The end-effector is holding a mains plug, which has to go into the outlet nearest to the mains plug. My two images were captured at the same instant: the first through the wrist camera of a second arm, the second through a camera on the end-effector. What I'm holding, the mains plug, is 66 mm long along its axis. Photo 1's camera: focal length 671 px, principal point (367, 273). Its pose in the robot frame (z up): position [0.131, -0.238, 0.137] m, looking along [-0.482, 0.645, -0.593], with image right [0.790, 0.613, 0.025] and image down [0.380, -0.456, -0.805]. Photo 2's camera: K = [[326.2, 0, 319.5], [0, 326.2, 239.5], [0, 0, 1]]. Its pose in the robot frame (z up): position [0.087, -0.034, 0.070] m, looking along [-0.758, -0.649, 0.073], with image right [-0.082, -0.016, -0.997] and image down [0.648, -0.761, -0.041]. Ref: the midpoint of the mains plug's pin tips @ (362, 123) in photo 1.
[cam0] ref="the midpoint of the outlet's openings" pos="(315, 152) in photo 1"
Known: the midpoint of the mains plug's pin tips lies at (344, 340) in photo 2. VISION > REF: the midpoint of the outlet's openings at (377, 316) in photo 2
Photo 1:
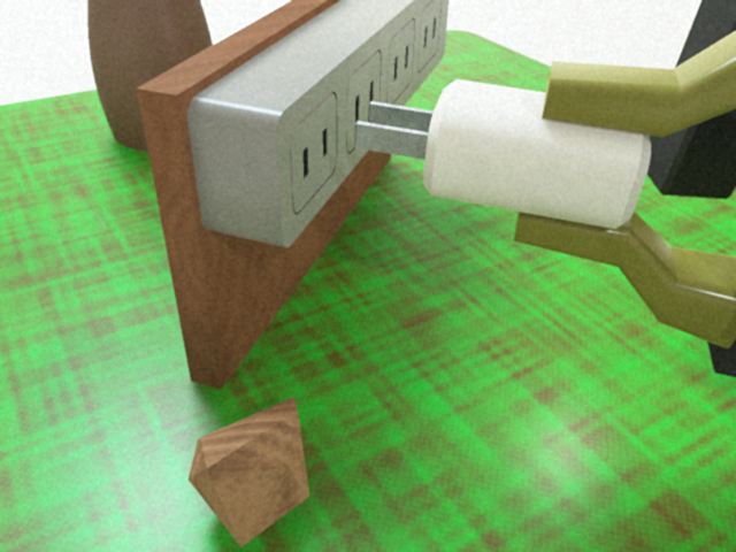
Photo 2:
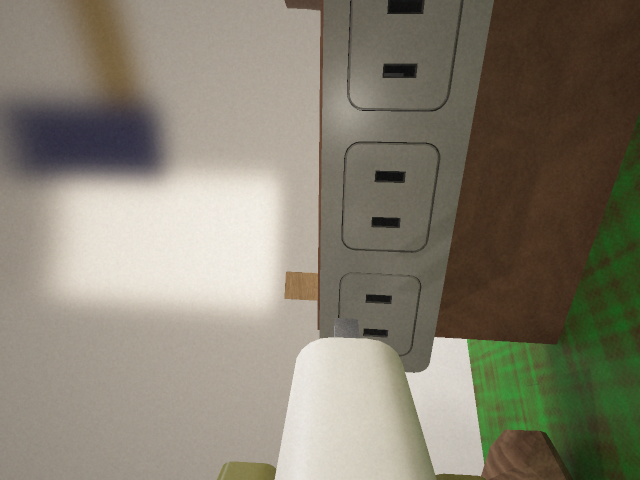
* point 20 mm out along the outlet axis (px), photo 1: (388, 165)
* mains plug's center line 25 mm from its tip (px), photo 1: (462, 140)
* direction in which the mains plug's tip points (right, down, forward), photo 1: [-0.97, -0.20, 0.17]
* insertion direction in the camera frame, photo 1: [-0.94, -0.22, 0.26]
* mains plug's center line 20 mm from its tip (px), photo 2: (347, 393)
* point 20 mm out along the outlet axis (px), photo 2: (383, 362)
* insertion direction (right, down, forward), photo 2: [0.08, -0.38, 0.92]
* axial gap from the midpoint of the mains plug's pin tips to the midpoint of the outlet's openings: 13 mm
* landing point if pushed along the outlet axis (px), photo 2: (345, 313)
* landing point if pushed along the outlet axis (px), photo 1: (315, 115)
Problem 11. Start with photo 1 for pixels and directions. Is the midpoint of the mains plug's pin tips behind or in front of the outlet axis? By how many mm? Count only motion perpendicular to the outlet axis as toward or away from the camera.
4 mm in front
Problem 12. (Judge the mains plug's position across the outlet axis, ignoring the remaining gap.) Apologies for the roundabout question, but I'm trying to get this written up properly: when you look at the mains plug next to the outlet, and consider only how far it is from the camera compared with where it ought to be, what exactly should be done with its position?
Move it farther from the camera
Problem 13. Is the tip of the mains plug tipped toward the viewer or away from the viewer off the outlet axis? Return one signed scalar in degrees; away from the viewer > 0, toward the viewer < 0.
-5
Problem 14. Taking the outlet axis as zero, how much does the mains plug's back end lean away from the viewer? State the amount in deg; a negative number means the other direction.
5
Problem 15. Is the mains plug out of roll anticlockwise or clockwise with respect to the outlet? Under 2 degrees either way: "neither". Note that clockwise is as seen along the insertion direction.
neither
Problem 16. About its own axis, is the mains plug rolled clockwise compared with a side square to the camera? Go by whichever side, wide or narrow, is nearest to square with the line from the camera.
no
